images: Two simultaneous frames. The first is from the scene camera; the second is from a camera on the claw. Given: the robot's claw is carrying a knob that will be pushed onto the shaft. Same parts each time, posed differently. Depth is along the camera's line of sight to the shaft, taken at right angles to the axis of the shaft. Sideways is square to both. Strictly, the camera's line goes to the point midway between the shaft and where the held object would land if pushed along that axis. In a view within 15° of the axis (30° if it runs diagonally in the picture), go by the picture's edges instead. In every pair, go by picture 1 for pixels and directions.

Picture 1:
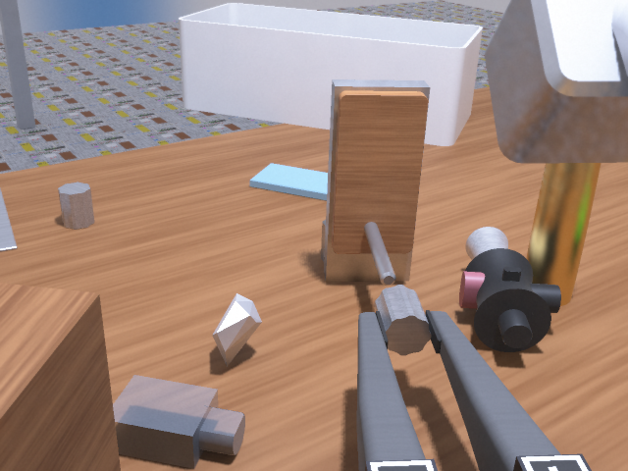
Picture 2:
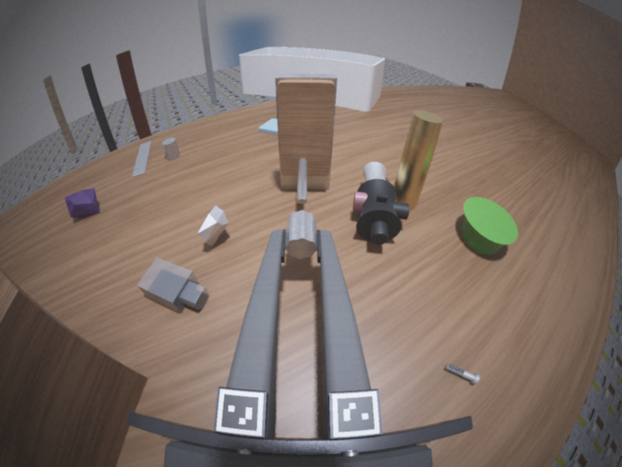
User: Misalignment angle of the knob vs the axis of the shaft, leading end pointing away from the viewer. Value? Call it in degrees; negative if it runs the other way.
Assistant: 0.0

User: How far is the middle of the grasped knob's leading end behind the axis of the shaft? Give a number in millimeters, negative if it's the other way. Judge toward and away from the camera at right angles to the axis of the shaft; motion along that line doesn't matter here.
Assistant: +0.1

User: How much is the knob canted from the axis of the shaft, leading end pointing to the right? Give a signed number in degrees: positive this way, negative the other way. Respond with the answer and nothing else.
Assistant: -0.1
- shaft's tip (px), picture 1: [388, 280]
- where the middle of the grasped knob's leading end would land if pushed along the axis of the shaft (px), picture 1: [388, 280]
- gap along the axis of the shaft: 17.3 mm

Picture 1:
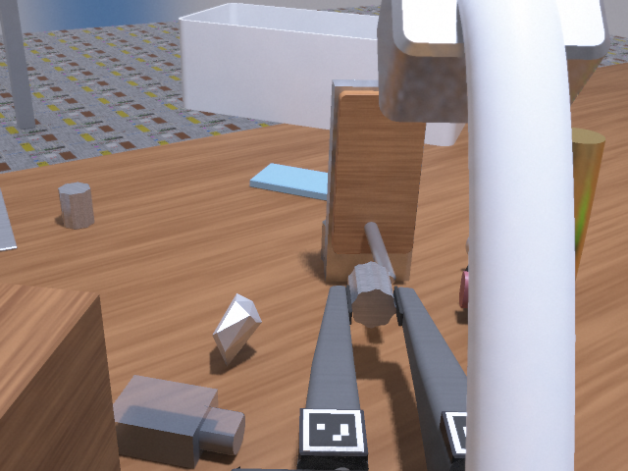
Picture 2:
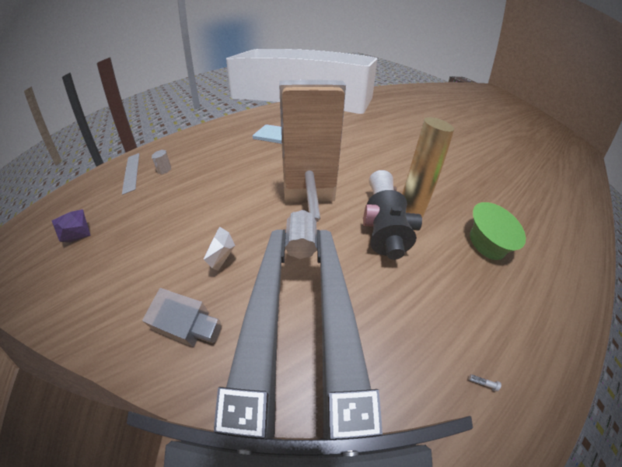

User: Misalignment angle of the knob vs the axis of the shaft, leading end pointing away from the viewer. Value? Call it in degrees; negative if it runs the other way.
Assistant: +1.4

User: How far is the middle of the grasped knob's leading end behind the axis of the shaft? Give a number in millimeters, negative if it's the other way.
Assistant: -3.4

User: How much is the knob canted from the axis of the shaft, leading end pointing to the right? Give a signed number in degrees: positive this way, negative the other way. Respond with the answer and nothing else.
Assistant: +3.8

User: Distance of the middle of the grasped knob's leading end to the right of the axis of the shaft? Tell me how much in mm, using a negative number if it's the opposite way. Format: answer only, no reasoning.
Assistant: -7.5
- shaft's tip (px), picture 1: [388, 280]
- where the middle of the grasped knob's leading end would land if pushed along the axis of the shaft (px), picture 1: [368, 278]
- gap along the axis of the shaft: 0.9 mm

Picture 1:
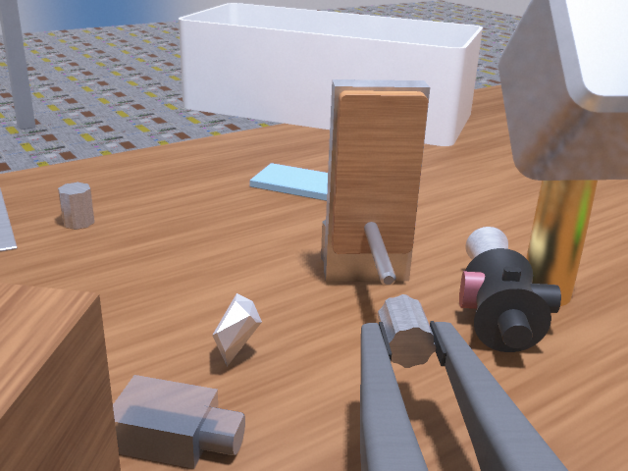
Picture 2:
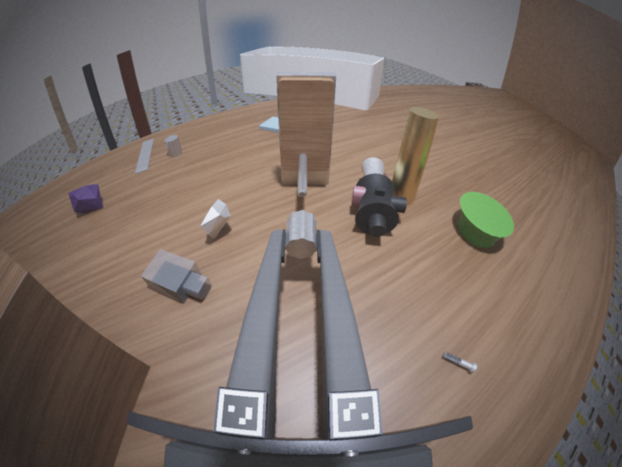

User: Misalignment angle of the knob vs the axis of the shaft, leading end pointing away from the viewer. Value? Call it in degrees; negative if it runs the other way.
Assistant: 0.0

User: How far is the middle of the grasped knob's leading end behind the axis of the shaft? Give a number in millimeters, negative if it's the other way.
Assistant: 0.0

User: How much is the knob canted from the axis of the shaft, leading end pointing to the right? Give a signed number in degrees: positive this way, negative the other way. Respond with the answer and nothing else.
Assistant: 0.0

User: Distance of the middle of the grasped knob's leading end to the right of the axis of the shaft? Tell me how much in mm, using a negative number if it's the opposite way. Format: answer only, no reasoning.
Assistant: 0.0
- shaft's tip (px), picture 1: [388, 280]
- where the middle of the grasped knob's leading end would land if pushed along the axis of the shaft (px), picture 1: [388, 280]
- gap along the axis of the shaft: 24.6 mm

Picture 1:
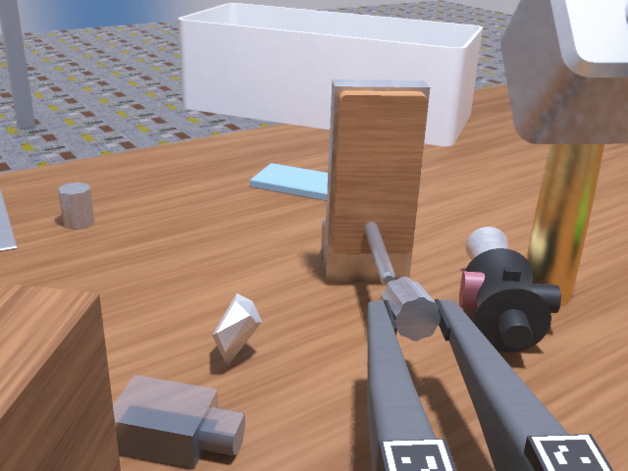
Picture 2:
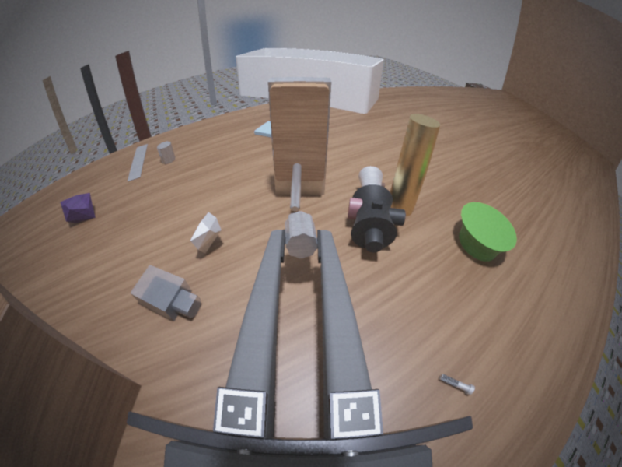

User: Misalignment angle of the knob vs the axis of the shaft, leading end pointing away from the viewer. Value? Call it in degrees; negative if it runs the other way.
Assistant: +7.3

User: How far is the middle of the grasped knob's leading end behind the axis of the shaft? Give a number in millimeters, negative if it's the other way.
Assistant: +1.6

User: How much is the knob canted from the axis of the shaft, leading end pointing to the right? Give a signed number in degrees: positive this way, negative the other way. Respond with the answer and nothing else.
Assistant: -8.2

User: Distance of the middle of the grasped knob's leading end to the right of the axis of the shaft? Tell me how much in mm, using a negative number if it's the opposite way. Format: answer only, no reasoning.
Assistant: +2.7
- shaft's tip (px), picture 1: [388, 280]
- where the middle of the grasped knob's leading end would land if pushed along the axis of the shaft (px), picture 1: [395, 281]
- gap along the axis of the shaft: 12.1 mm

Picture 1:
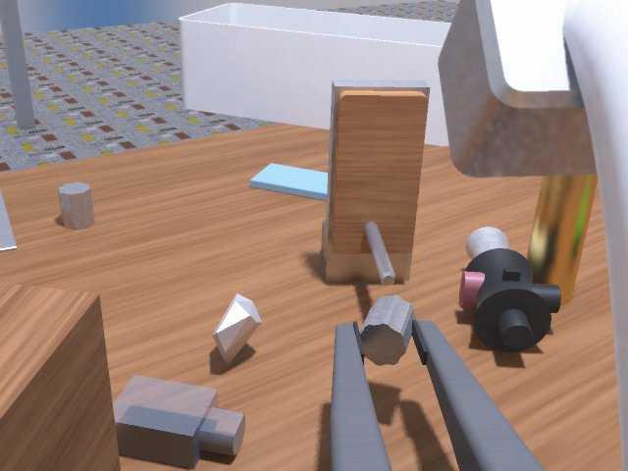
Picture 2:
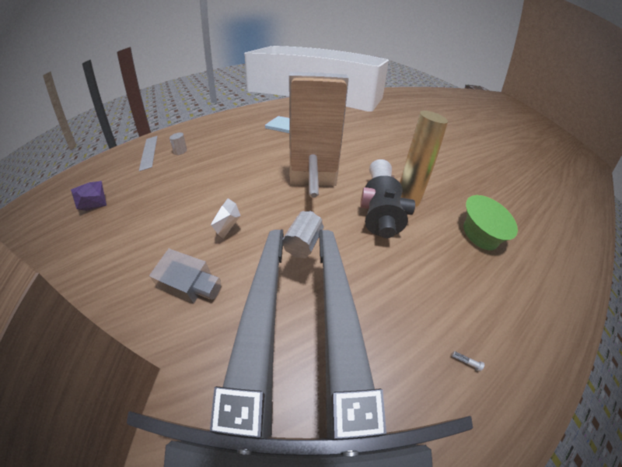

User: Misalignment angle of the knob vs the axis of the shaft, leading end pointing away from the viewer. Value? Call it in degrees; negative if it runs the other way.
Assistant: +9.9

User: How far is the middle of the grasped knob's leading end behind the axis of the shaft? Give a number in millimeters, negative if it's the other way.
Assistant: -1.0

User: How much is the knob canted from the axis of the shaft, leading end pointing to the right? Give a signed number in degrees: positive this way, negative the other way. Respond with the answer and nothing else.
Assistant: +19.4

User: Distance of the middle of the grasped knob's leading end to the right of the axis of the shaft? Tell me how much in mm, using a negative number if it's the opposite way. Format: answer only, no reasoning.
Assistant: -2.5
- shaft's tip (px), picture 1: [388, 280]
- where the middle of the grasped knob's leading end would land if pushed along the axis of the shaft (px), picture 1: [381, 280]
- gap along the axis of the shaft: 25.3 mm

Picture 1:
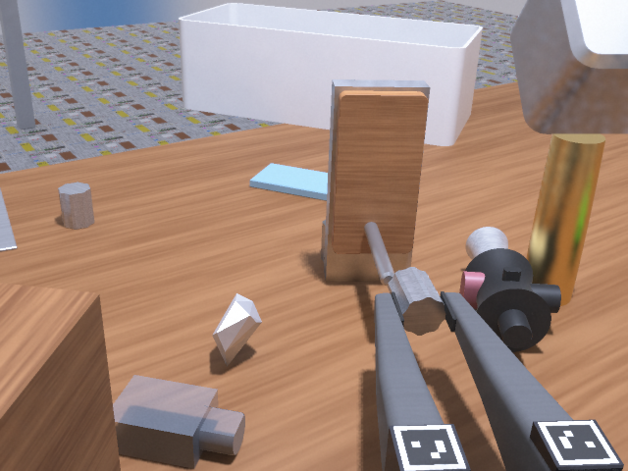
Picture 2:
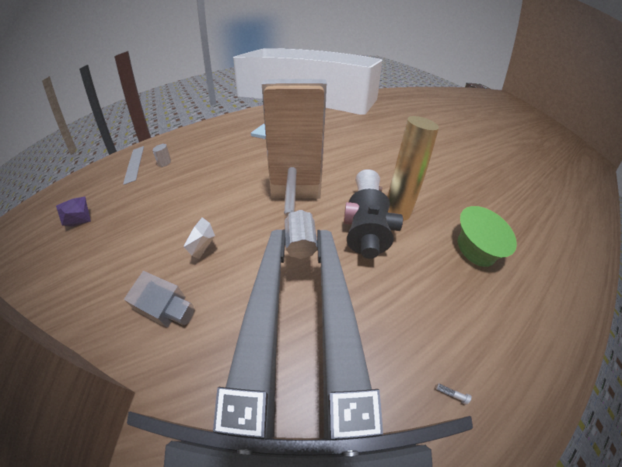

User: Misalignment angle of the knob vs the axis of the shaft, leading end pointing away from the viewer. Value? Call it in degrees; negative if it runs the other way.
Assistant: -4.3

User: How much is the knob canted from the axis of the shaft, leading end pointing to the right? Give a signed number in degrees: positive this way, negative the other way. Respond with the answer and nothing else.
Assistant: -3.5

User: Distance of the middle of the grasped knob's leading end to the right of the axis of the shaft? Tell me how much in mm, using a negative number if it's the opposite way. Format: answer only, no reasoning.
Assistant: +6.7
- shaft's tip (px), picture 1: [388, 280]
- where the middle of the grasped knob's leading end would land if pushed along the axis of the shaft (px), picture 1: [404, 276]
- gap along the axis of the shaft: 6.6 mm
